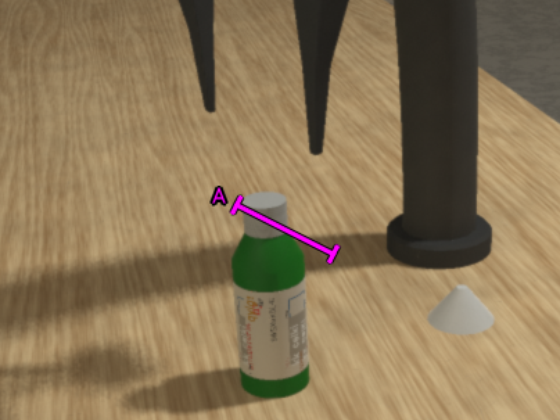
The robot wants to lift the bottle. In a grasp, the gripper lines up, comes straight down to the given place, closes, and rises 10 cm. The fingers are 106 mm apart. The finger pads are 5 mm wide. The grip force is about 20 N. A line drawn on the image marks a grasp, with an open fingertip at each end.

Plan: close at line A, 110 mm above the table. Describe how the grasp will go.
It slips out as the fingers close.
